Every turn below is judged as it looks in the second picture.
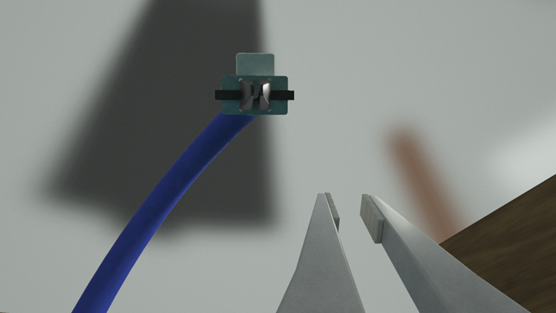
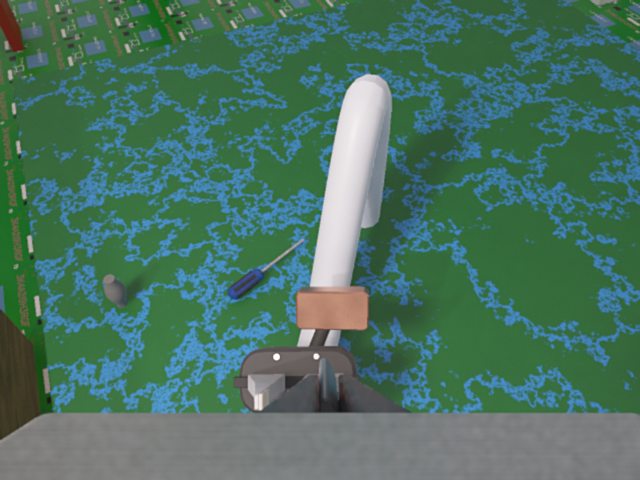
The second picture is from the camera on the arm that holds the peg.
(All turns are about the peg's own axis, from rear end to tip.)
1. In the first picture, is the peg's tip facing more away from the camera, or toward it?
toward
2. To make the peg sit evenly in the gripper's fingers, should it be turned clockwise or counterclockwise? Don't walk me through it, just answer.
clockwise
